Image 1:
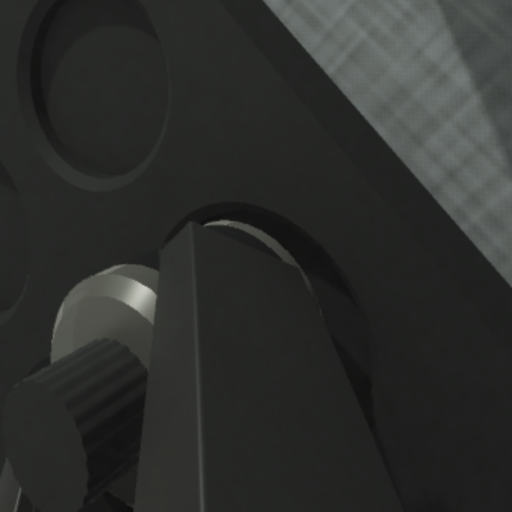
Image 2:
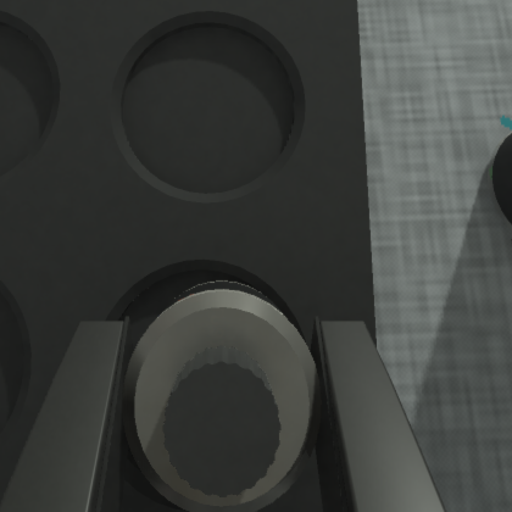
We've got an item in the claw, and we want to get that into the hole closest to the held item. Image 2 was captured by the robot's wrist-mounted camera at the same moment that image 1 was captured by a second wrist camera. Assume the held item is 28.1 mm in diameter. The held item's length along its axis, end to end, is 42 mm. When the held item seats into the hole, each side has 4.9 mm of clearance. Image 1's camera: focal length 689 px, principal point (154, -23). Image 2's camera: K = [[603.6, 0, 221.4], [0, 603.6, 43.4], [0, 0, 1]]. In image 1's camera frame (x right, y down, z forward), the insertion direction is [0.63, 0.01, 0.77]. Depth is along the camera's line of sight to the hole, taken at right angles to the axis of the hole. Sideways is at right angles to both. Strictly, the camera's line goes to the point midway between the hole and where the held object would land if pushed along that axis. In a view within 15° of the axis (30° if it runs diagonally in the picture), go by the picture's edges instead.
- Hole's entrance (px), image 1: (251, 336)
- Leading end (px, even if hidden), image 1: (248, 309)
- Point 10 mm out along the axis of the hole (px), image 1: (216, 362)
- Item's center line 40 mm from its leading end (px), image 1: (58, 437)
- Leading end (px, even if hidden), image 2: (221, 361)
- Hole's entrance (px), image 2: (200, 378)
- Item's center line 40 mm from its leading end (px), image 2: (221, 421)
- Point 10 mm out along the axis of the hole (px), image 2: (198, 390)
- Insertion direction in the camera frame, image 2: [0.00, 0.31, 0.95]
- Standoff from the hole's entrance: 1.9 mm
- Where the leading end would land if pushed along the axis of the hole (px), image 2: (221, 359)
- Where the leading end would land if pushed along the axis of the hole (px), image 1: (254, 305)
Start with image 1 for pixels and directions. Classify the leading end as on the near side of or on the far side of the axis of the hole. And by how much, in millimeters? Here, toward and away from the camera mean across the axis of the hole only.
Near side, 3.8 mm
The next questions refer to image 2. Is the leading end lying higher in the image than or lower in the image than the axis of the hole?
Higher
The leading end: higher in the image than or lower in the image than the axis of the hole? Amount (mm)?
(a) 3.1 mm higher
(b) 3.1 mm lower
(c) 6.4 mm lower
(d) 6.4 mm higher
a
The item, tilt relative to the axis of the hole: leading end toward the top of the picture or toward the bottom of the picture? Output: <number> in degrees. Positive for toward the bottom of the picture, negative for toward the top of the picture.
0
